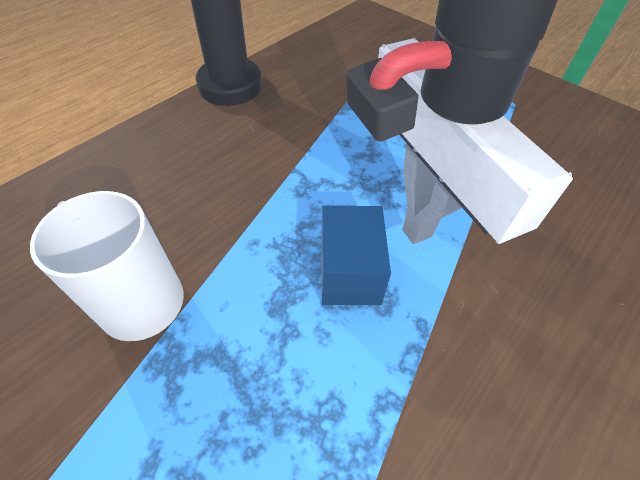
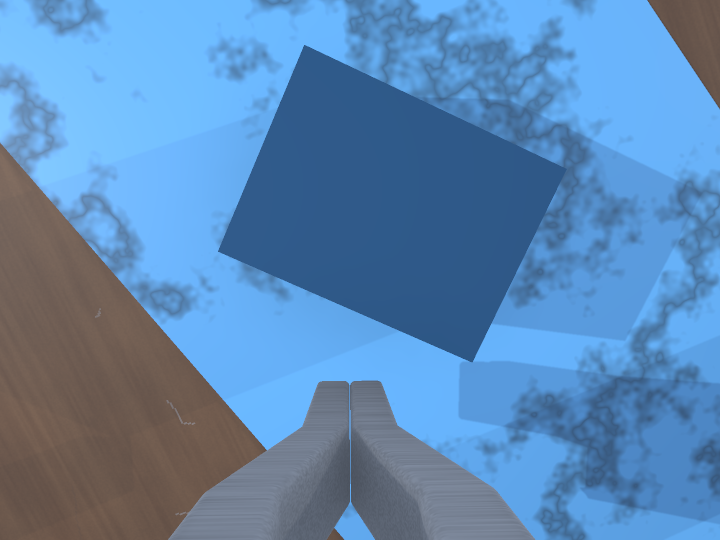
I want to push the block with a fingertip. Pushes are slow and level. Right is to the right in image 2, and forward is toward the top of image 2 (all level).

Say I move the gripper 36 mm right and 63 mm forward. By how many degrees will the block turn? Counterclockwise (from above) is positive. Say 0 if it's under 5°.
54

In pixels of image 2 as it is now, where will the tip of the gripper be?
(478, 201)

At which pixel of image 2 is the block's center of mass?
(384, 209)

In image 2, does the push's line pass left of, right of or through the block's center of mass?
Right of it
